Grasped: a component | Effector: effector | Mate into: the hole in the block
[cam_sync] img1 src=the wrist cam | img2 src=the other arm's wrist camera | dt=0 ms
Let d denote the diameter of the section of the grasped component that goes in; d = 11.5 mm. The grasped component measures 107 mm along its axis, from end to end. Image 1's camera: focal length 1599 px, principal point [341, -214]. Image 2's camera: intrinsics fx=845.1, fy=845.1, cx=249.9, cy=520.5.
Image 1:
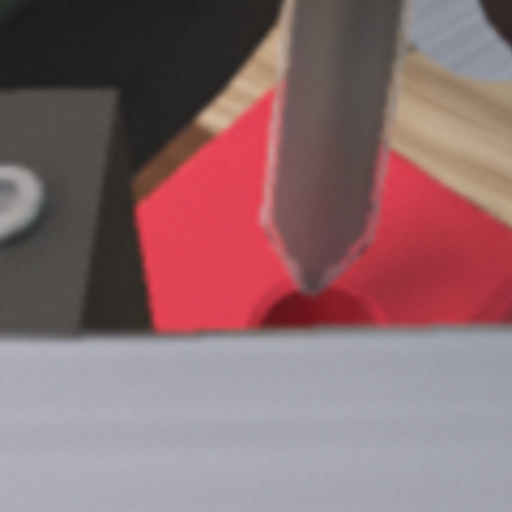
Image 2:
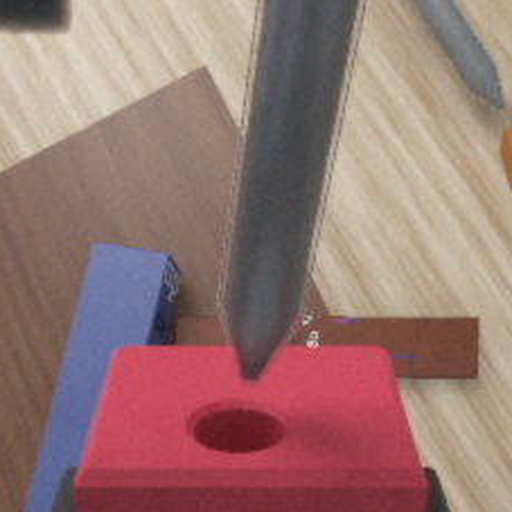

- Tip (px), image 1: [310, 284]
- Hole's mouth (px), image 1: [316, 334]
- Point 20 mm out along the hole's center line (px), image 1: [308, 222]
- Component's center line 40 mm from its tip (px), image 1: [348, 2]
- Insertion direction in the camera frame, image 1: [0.03, 0.77, 0.64]
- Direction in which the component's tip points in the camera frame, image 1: [-0.10, 0.81, 0.57]
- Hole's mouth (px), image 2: [239, 424]
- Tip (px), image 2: [248, 381]
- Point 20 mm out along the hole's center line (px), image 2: [238, 287]
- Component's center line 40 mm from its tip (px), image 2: [301, 62]
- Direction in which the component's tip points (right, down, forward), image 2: [-0.14, 0.77, 0.63]
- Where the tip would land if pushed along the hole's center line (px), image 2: [248, 418]
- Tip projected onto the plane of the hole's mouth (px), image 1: [313, 316]

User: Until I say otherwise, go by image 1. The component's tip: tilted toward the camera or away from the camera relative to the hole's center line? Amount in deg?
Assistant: Toward, 4.0°

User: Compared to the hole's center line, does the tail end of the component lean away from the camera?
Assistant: Yes

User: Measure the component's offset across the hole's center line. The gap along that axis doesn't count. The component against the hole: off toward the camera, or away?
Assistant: away

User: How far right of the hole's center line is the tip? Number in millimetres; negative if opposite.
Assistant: 0

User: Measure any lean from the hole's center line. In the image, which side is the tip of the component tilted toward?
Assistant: Left

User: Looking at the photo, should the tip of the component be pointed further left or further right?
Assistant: It should be pointed further right.

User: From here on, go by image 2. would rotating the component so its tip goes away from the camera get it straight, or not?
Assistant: no

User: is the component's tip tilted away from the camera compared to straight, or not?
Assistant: yes
